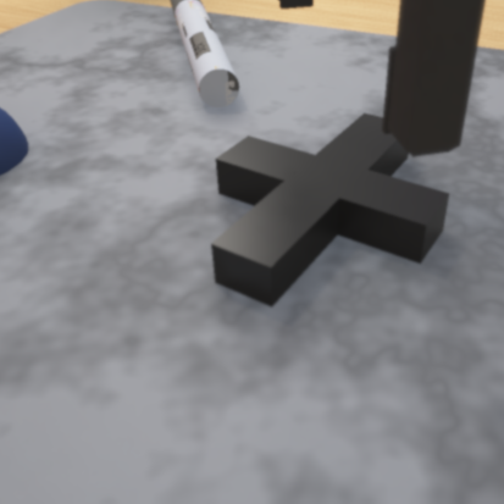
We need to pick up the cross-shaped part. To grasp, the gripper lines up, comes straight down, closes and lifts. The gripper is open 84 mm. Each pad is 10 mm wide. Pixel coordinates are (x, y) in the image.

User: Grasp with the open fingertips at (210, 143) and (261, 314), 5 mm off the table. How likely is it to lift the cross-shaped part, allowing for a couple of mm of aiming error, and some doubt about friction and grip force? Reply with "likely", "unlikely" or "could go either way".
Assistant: could go either way
